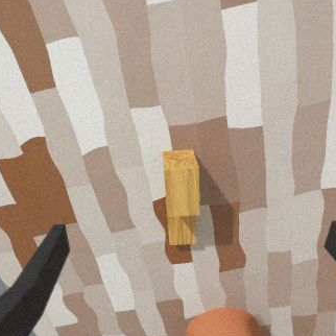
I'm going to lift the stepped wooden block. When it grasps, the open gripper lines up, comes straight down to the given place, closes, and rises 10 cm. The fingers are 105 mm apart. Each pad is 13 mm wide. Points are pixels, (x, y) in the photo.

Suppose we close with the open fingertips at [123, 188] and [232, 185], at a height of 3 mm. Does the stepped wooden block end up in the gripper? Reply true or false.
true
